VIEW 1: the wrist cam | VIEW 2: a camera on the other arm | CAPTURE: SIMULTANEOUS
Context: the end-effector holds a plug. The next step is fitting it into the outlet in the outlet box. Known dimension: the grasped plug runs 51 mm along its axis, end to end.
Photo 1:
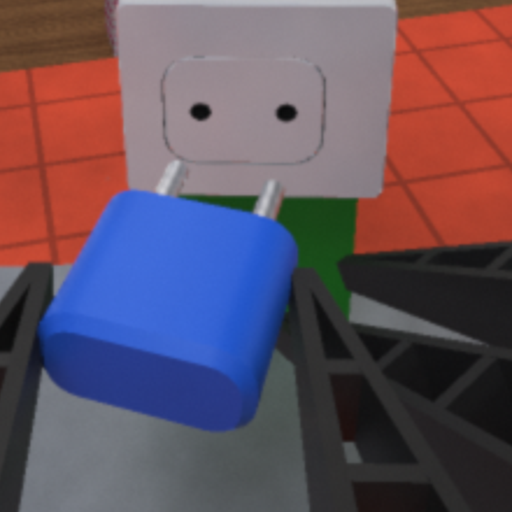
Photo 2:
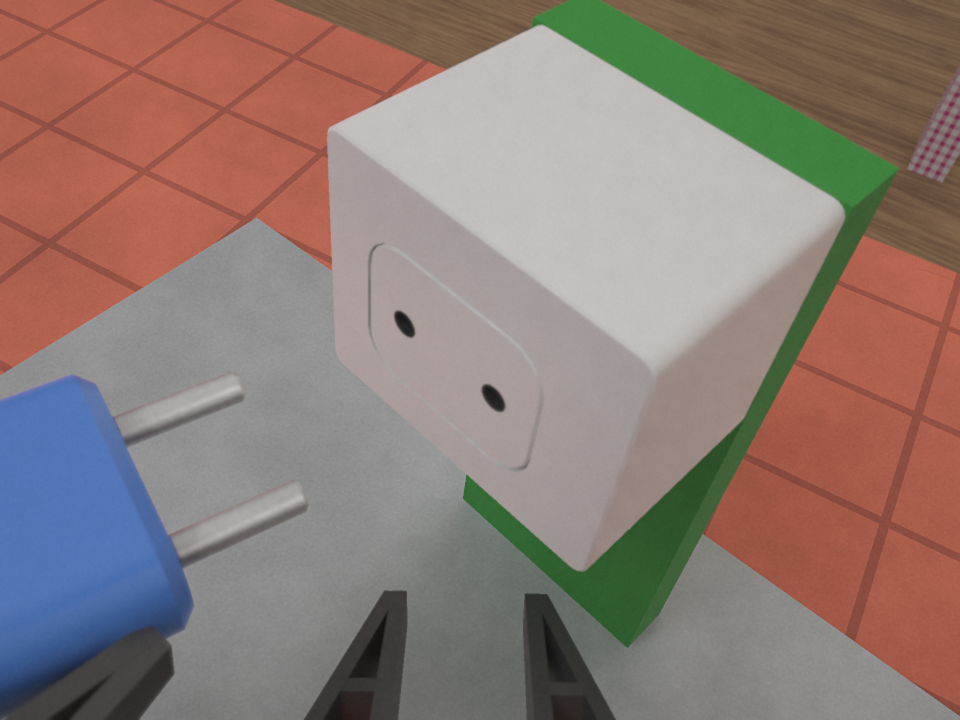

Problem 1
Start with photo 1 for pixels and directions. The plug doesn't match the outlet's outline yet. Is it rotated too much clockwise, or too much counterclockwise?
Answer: It's rotated too much clockwise.
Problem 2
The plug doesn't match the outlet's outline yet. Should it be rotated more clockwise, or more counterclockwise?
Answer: It should be rotated more counterclockwise.
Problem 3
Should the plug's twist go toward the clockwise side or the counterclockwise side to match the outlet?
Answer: counterclockwise
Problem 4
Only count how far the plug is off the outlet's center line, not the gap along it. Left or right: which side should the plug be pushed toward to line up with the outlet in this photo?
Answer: right
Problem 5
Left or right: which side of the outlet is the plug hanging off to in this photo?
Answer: left
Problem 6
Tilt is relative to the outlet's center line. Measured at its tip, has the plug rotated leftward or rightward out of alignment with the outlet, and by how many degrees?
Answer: Rightward, 13°
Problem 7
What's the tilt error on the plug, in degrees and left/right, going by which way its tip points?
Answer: 13° right
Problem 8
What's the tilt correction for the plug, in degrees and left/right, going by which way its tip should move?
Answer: 13° left
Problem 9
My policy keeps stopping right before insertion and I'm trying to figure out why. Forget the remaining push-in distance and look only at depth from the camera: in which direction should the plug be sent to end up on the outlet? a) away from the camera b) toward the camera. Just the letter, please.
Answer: a
